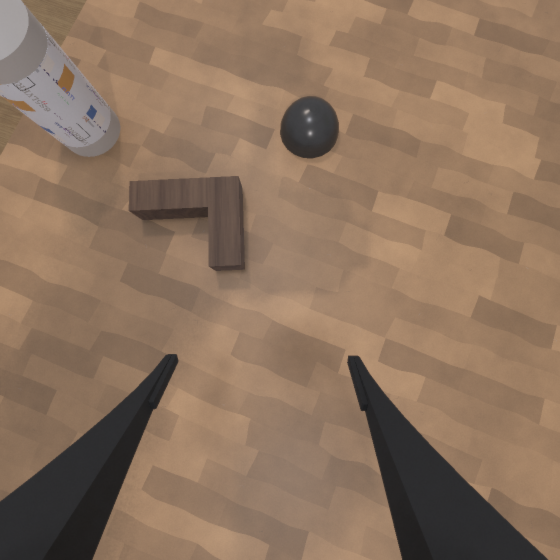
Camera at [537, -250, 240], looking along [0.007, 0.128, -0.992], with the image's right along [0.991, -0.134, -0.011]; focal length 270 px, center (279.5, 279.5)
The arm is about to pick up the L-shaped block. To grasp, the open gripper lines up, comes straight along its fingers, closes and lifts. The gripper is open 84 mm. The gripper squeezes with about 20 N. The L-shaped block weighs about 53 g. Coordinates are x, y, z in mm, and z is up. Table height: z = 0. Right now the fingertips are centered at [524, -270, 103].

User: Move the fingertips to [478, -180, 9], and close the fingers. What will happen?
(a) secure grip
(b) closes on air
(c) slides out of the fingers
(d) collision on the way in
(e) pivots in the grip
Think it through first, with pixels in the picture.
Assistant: Open fingertips: [158, 244] and [253, 244]
Their height above the table: 9 mm
Way in: clear.
The fingers overlap it by 19 mm from their tips.
Width at the pads: 28 mm
Once gripped, the pads press on it about 10° from head-on.
Weight: about 53 g
Center of mass: [201, 213]
The pads can hold that.
Answer: a
